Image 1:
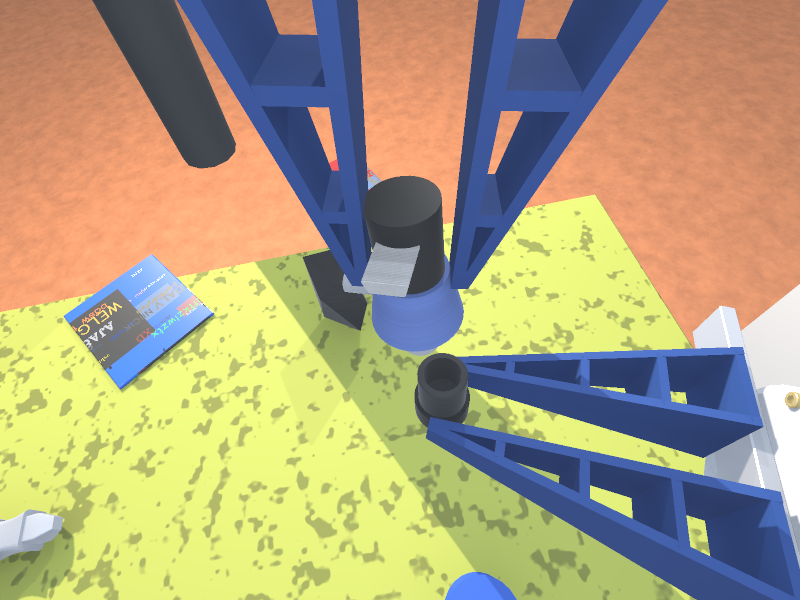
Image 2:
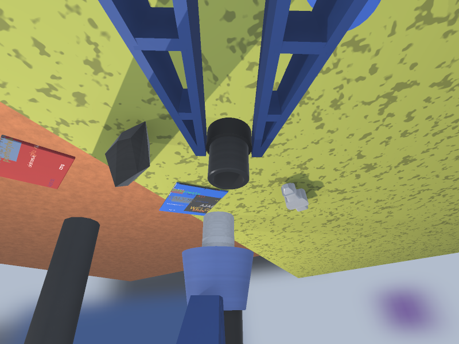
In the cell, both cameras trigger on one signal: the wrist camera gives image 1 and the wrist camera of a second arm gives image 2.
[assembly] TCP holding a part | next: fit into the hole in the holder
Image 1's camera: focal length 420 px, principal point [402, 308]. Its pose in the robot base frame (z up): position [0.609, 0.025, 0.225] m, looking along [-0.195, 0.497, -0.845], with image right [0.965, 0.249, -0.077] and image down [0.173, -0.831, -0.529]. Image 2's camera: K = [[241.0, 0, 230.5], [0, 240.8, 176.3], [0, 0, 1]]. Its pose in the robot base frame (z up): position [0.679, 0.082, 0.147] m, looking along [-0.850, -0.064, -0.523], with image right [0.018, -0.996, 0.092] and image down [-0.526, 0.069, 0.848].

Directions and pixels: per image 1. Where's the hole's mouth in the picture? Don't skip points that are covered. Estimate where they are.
[442, 374]
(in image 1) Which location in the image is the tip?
[421, 340]
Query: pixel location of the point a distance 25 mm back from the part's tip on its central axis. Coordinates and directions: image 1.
[413, 287]
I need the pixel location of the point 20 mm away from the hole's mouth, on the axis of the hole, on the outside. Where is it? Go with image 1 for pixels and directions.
[443, 339]
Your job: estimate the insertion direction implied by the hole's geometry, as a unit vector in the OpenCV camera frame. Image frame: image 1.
[0.06, 0.61, 0.79]
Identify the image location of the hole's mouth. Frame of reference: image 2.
[228, 180]
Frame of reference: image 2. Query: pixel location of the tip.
[218, 216]
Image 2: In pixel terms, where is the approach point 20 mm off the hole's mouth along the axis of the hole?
[227, 229]
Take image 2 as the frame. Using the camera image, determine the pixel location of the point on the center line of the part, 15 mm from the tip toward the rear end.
[218, 256]
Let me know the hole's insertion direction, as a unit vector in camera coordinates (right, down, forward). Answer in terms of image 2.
[0.01, -0.85, 0.52]
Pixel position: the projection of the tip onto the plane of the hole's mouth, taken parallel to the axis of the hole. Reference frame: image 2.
[219, 189]
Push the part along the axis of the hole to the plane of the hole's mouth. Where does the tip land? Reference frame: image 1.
[421, 360]
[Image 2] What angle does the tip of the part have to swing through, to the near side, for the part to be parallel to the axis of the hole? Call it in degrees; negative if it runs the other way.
-3
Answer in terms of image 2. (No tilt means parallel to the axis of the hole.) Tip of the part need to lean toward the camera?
No
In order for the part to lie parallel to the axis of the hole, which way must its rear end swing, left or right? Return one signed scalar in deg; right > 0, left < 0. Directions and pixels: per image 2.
-1
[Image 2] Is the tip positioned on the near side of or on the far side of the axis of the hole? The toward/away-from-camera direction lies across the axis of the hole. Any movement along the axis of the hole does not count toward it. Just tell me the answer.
far side
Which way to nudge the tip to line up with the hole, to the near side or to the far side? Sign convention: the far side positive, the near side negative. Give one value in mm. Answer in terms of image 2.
-7.7
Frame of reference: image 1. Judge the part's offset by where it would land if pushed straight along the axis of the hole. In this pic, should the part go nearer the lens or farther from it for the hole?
Nearer
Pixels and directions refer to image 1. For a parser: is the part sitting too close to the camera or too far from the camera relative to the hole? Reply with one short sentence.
It is too far from the camera.
